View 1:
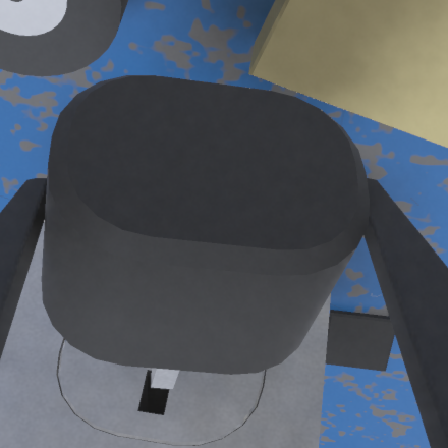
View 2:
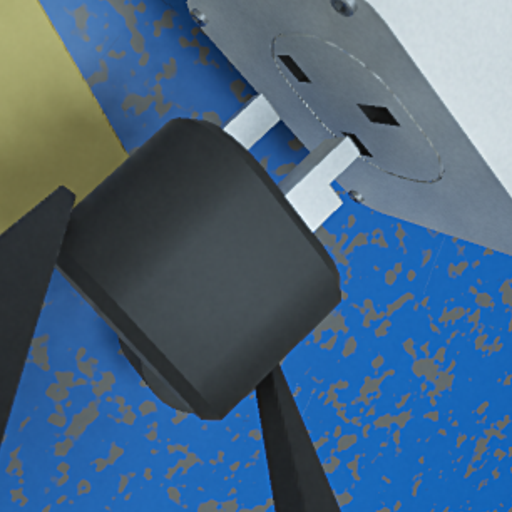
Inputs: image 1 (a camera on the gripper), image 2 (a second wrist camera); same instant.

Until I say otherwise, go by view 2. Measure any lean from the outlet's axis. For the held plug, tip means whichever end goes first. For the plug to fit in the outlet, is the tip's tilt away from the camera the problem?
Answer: Yes
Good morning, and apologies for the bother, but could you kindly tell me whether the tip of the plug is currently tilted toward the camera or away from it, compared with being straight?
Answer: Away
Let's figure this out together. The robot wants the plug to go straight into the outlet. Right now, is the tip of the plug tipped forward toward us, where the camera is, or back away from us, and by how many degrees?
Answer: Back away from us, 7 degrees.
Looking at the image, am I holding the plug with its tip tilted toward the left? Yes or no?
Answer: No
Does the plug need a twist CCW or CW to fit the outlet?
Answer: It needs a 9° twist CW.
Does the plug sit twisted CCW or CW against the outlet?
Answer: It sits twisted 9° CCW.
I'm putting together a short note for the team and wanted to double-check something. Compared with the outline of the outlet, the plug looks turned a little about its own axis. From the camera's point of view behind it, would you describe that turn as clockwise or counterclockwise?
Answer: Counterclockwise
